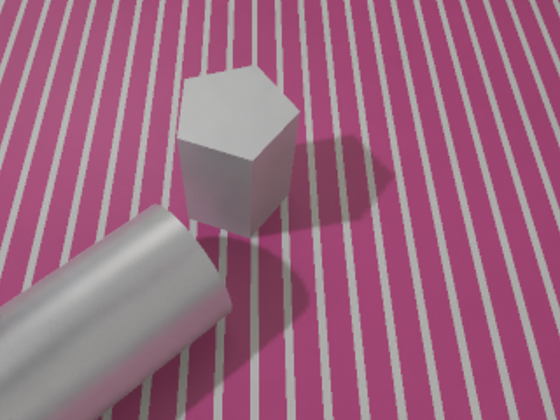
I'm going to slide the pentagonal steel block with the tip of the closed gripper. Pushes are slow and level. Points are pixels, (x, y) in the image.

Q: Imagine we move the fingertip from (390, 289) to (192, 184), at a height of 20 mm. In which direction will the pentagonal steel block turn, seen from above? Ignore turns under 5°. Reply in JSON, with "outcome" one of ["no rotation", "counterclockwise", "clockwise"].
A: {"outcome": "clockwise"}
